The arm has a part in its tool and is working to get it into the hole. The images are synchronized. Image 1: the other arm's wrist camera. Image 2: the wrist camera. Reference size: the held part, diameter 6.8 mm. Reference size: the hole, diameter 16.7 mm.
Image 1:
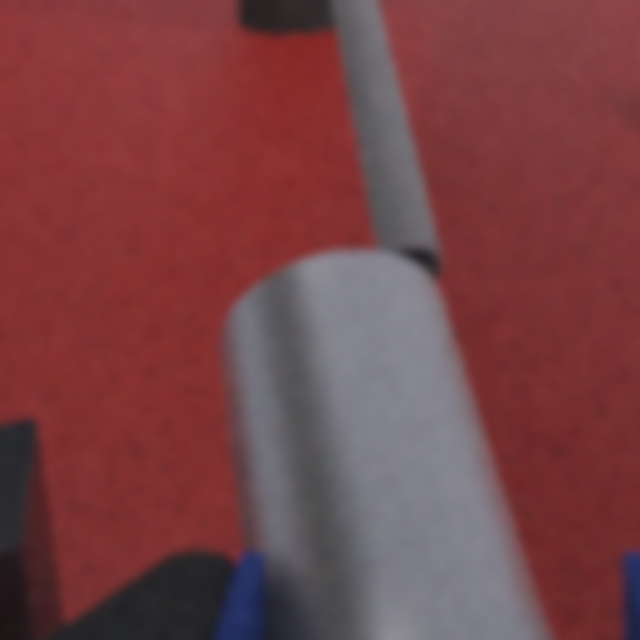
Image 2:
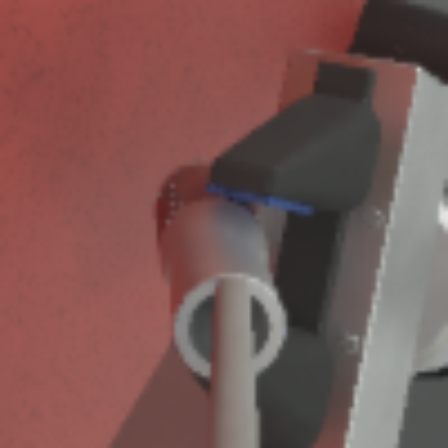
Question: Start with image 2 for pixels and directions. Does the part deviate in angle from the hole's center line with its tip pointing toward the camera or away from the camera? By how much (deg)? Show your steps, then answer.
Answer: Tip at [232, 292]
50 mm back along its center line: [232, 380]
If it were straight, that would be at [261, 413]
The difference has a component of 37.5 px toward the camera
At about 6.22 px/mm, that's 37.5 / 6.22 = 6.0 mm
Its back end leans asin(6.0 / 50) = 7° that way, so its tip points away from the camera
Final answer: 7 deg away
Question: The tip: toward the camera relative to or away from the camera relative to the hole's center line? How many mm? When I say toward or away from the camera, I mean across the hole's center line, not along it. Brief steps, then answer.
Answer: Image 2: tip at [232, 292], hole at [229, 328]
Image 1: tip at [412, 269], hole at [331, 327]
Let g be the gap along the axis, d the offset away from image 2's camera, and s the offset to the right in image 2
s ≈ 2.2 mm
In image 2 it looks -6.5 mm out along the axis: 0.39 g + 0.92 d - 0.01 s = -6.5
In image 1 it looks 3.6 mm out along the axis: 0.79 g + 0.32 d + 0.52 s = 3.6
Solving: g = 7.2 mm, d = -10.1 mm
Final answer: 10.1 mm toward
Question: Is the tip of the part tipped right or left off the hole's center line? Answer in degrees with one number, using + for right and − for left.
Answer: 4
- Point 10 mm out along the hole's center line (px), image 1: [315, 252]
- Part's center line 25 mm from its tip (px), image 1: [382, 130]
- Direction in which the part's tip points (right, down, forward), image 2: [0.00, -0.01, 1.00]
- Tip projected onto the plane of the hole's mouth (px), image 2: [229, 279]
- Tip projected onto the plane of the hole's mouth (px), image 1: [428, 323]
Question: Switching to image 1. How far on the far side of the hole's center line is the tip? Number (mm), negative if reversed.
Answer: 4.0
